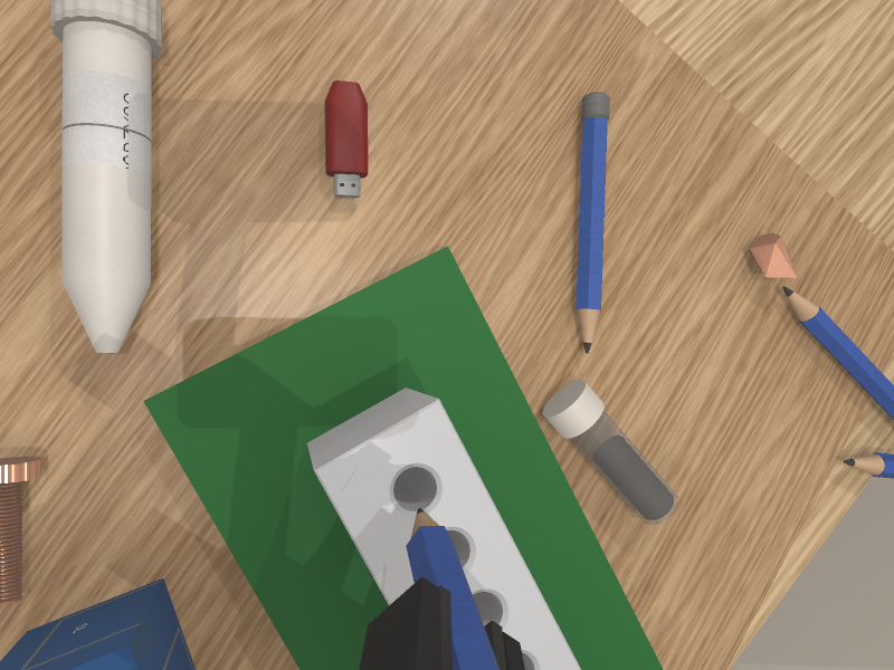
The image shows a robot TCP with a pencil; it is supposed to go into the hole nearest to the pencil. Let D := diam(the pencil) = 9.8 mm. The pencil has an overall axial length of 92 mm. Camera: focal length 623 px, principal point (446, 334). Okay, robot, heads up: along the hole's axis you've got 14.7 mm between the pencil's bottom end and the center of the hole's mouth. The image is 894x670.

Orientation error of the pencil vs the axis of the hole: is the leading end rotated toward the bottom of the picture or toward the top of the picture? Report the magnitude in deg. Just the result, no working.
Up, 11.7 deg
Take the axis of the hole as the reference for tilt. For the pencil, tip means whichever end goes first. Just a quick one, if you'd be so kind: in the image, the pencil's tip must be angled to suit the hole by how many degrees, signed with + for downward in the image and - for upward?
+11.7°
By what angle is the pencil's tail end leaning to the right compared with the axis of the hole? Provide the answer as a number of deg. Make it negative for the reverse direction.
-4.3
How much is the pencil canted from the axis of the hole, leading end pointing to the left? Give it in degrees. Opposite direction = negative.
-4.3
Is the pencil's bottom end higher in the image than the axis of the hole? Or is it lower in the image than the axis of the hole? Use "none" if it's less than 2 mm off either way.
none
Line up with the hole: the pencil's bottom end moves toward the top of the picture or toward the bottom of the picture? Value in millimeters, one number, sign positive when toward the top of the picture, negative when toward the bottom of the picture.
1
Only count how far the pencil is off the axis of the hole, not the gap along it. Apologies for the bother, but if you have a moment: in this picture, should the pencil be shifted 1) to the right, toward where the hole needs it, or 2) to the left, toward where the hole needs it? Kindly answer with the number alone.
1
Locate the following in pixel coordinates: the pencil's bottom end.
(419, 510)
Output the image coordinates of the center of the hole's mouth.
(416, 490)
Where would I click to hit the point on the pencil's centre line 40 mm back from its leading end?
(453, 623)
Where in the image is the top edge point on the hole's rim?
(416, 467)
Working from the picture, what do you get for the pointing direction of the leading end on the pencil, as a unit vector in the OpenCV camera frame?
[-0.18, -0.19, 0.97]
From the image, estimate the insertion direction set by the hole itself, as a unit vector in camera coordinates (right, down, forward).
[-0.26, 0.02, 0.97]
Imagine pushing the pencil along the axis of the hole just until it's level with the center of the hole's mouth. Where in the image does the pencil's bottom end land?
(407, 495)
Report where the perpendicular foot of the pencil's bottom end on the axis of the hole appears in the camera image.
(429, 504)
